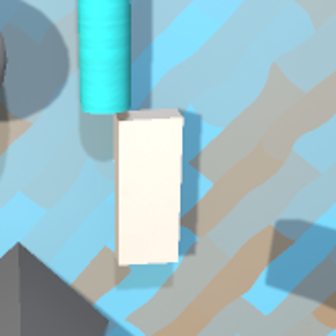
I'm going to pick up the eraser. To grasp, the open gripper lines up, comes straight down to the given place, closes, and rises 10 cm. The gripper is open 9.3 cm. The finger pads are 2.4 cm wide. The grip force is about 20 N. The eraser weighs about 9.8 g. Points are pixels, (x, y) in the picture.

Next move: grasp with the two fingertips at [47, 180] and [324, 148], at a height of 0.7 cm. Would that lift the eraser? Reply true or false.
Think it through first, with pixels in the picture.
Way in: clear.
The fingers overlap it by 0.4 cm from their tips.
Width at the pads: 2.0 cm
Once gripped, the pads press on it head-on.
Weight: about 9.8 g
Center of mass: [146, 188], 0.8 cm horizontally from the middle of where it's gripped
The pads can hold that.
Answer: true
